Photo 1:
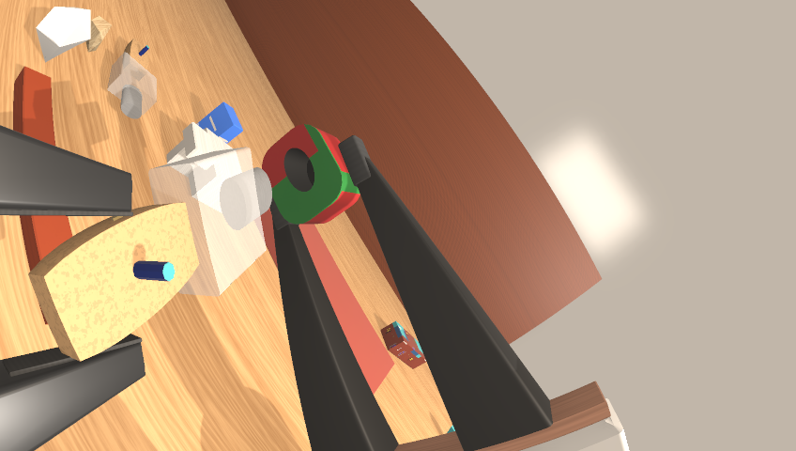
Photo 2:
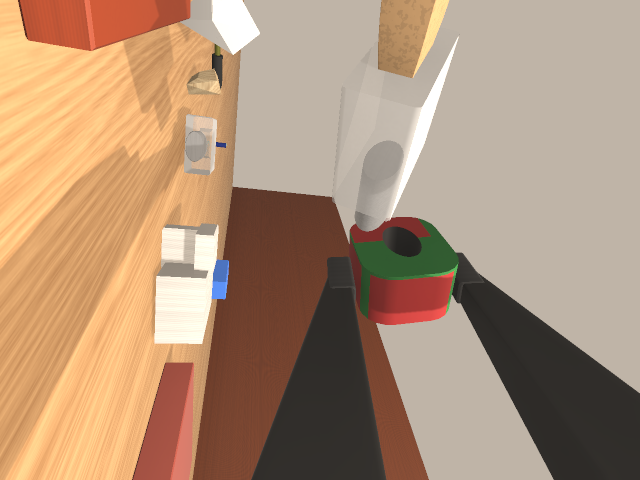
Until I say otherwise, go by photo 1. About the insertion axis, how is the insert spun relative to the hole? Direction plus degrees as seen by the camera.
CW 32°
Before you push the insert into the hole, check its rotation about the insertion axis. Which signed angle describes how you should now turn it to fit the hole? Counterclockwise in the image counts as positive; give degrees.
+32°
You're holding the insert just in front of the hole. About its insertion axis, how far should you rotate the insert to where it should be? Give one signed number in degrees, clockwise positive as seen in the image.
-32°
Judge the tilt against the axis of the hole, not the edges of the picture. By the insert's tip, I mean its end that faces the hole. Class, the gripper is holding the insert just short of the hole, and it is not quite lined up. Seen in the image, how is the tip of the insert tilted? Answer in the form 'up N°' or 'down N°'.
up 15°
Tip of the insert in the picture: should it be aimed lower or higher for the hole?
lower
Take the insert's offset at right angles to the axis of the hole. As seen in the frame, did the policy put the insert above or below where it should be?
Below
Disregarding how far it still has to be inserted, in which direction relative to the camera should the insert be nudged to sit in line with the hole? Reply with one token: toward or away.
toward
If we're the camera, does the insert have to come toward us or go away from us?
toward us
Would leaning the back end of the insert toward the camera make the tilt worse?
Yes
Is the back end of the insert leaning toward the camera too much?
Yes
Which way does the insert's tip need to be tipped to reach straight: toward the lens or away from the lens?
Toward the lens, by 15°.
